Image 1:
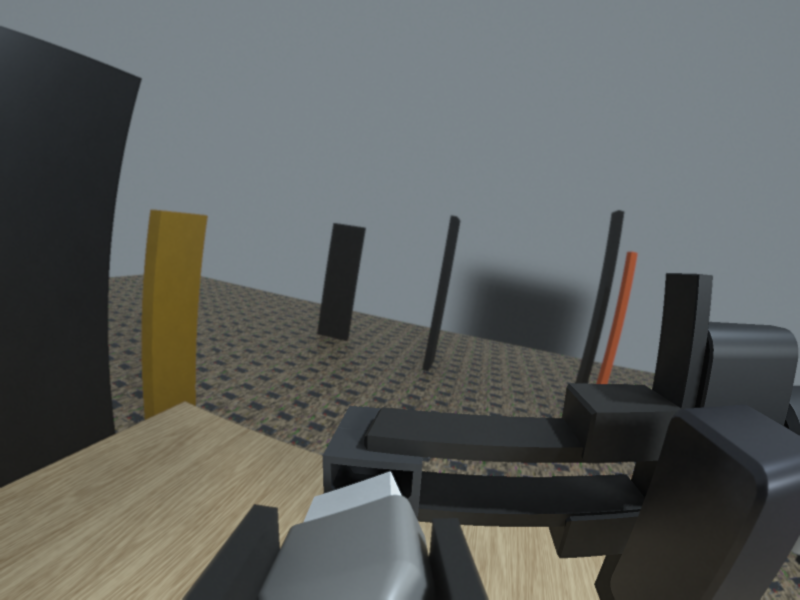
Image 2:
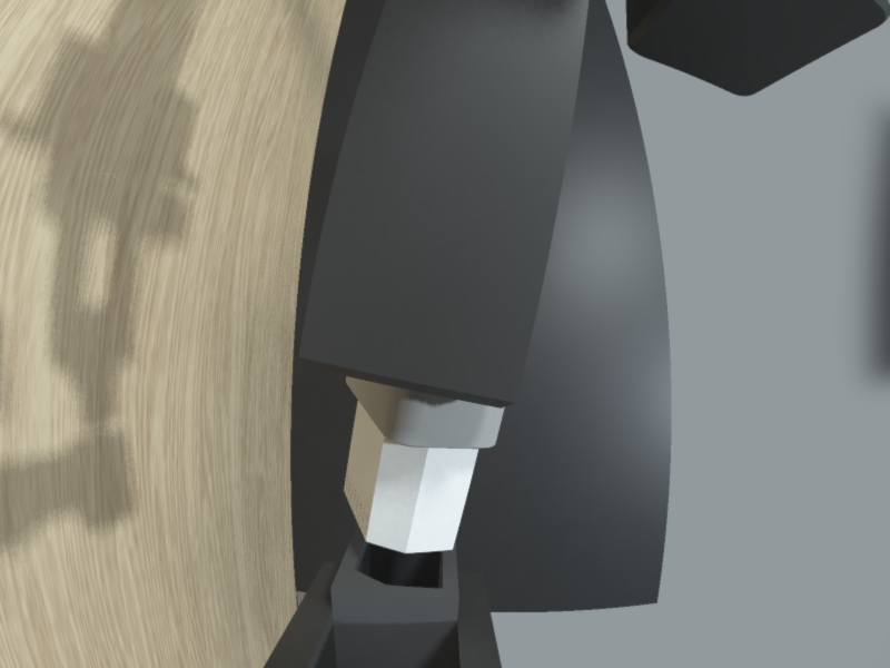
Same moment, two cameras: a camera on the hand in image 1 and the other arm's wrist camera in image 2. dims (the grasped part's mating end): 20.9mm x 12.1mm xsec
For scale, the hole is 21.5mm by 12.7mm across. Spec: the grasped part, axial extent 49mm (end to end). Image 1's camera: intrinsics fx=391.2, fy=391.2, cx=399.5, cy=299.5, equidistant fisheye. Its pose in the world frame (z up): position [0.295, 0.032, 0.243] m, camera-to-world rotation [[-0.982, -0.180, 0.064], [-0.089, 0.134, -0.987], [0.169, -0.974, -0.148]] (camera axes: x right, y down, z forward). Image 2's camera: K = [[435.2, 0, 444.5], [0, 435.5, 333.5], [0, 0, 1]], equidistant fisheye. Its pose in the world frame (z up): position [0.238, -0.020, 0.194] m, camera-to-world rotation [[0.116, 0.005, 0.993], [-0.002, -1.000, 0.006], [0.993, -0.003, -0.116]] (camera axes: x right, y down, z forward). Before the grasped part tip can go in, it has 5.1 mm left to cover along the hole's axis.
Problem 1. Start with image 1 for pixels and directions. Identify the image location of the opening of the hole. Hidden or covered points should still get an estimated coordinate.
(370, 487)

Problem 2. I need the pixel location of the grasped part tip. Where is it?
(361, 504)

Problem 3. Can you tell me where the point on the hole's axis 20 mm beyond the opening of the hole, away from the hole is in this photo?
(359, 533)

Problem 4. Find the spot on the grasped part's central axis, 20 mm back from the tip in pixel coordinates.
(355, 543)

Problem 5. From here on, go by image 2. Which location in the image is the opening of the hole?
(402, 548)

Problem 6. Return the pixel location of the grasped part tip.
(390, 515)

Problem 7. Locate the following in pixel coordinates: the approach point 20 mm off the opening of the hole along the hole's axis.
(406, 428)

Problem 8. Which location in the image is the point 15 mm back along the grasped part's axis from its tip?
(407, 428)

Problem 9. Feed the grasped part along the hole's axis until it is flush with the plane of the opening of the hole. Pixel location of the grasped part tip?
(390, 542)

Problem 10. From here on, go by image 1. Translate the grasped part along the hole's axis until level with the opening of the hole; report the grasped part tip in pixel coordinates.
(364, 493)

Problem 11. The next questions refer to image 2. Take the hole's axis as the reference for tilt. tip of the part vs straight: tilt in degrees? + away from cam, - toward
+6°

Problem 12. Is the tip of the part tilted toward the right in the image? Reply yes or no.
no

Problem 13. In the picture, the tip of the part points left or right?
left

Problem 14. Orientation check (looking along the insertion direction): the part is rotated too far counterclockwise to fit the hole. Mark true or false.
True

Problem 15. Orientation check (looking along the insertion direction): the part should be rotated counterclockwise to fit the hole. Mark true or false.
False

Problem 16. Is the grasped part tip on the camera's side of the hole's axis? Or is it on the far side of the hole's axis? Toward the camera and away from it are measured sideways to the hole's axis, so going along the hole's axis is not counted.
far side

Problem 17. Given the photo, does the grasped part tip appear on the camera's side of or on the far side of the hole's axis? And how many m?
0.0020 m to the far side

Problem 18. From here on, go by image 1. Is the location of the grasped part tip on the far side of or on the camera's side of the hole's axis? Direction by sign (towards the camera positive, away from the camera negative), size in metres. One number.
-0.0024

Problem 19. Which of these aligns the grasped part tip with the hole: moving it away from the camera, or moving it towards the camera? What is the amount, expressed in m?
0.0024 m towards

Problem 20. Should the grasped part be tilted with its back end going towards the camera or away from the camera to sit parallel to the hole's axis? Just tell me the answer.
away

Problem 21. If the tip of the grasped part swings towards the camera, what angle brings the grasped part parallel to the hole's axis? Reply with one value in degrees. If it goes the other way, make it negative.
10
